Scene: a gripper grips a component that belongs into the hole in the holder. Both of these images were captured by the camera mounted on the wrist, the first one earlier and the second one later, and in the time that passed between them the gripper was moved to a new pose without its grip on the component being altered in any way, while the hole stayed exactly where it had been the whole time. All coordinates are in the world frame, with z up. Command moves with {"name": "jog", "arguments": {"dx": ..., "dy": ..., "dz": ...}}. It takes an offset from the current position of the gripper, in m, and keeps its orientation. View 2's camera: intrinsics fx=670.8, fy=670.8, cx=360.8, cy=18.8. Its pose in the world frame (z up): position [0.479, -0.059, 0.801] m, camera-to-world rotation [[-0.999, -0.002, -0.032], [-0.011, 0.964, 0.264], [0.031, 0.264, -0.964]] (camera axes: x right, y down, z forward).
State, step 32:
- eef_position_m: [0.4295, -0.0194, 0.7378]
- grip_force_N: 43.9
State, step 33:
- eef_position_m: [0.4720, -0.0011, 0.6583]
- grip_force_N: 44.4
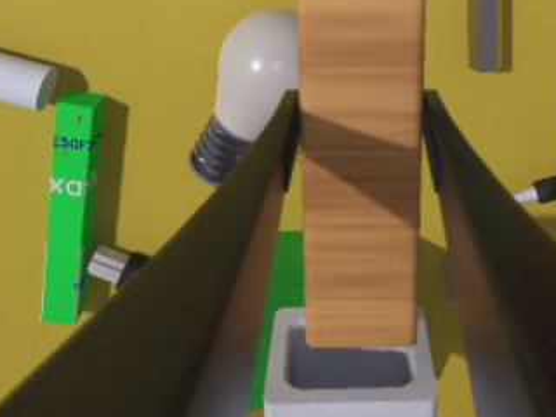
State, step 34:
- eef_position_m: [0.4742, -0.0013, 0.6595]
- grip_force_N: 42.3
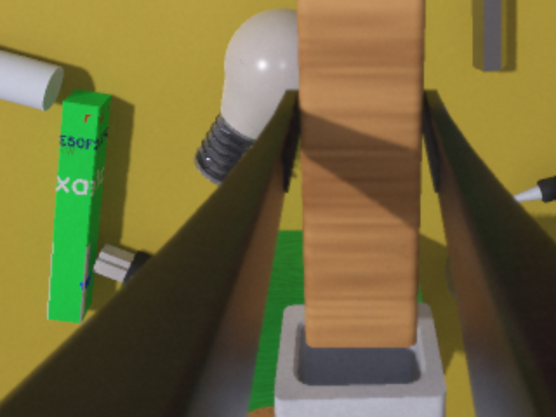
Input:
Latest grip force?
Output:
42.3 N

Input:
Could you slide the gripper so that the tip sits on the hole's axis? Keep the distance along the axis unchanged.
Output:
{"name": "jog", "arguments": {"dx": 0.0006, "dy": 0.0000, "dz": -0.0009}}

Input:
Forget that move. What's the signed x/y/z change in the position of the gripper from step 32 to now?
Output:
[0.0447, 0.0181, -0.0783]

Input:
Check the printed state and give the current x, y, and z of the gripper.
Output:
[0.4742, -0.0013, 0.6595]

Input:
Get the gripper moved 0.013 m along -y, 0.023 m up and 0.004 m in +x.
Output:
{"name": "jog", "arguments": {"dx": 0.0040, "dy": -0.0130, "dz": 0.0230}}
